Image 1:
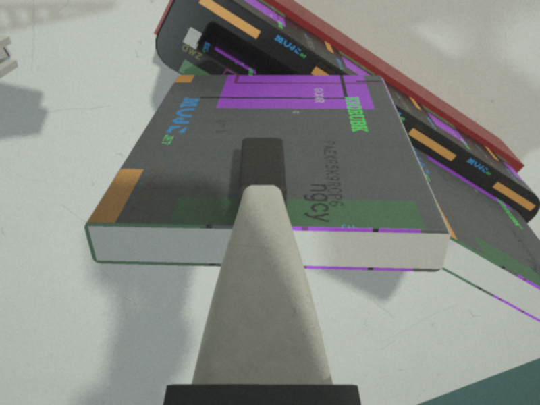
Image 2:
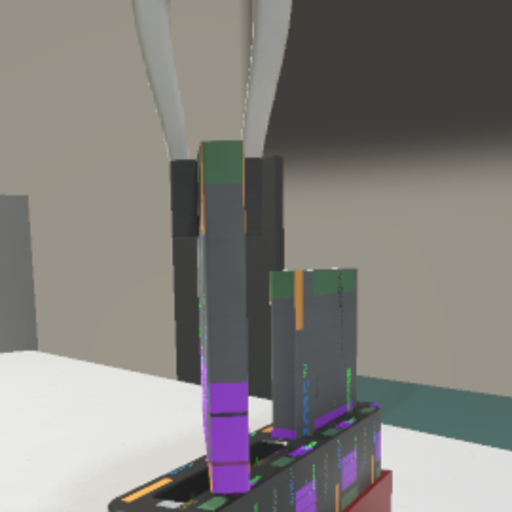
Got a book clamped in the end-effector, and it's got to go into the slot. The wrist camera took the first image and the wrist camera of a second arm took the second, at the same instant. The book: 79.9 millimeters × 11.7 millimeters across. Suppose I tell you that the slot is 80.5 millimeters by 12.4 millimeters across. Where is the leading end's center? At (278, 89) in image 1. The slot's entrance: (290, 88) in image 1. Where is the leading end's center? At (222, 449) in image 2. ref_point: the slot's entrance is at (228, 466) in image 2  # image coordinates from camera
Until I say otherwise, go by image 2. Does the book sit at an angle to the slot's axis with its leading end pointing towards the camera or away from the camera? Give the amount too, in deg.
3 deg away

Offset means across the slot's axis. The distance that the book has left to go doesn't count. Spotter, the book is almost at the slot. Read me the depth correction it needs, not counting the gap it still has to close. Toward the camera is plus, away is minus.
-5 mm

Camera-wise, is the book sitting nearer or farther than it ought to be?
nearer

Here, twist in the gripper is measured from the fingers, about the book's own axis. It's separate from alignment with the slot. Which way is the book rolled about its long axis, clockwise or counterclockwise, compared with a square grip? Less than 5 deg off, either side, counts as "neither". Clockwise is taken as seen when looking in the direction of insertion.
neither

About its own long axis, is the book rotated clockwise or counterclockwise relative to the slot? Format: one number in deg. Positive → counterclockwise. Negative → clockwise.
33

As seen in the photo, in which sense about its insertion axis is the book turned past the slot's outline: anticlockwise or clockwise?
anticlockwise

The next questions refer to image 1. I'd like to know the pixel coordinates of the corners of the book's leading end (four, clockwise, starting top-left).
(176, 74), (382, 75), (379, 104), (179, 103)

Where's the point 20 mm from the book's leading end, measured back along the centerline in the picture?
(276, 109)

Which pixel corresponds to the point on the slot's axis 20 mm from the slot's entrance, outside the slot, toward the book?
(292, 107)

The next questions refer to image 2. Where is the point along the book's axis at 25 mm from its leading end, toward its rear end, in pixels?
(220, 381)

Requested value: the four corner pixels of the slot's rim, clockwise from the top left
(151, 496), (262, 439), (289, 443), (183, 502)

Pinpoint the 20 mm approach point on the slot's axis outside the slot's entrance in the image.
(227, 413)

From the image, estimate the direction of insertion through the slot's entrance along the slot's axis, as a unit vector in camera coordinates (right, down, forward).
[0.03, 0.99, 0.15]

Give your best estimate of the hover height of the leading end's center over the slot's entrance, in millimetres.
8

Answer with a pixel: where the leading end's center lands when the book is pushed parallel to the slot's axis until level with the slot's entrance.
(223, 470)

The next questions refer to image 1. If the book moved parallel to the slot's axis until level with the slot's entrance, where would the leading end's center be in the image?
(277, 82)

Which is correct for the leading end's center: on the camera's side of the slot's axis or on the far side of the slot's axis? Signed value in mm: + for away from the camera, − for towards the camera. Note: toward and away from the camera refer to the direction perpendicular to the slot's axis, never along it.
-3

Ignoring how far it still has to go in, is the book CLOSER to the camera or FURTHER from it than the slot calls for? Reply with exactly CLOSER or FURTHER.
CLOSER
